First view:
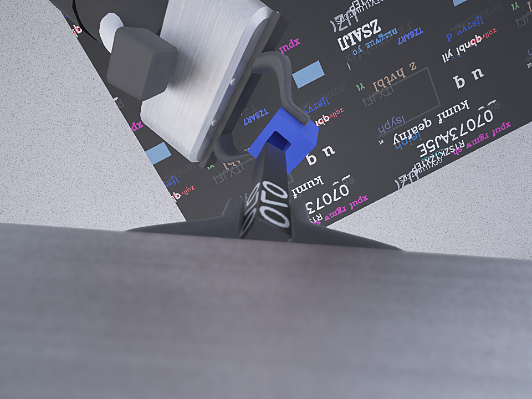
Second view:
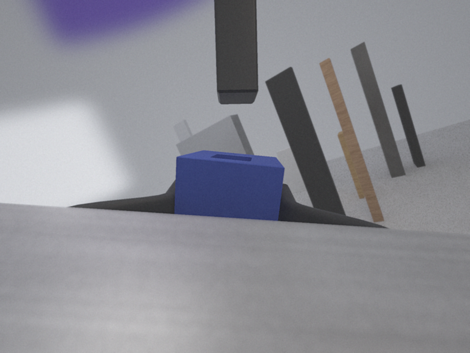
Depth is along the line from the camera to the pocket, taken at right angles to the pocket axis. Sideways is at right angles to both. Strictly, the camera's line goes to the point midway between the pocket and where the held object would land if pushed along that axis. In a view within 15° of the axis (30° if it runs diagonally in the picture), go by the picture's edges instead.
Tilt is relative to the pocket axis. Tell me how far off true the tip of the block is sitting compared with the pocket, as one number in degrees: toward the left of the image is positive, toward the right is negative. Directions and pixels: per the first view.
9°

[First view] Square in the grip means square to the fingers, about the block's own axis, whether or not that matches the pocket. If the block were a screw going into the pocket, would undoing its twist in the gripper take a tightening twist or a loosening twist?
It would take a loosening twist of 27 degrees.

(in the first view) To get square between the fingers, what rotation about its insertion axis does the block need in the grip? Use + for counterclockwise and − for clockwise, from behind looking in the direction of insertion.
27°

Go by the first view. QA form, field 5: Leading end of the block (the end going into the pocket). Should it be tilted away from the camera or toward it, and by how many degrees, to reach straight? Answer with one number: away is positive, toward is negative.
-6°

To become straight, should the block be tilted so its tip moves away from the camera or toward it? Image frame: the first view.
It should be tilted so its tip moves toward the camera.

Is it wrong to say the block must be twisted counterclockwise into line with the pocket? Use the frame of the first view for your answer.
Yes

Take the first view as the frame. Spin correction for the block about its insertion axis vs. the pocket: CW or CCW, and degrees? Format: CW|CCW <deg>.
CW 8

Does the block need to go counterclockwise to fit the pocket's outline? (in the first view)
No
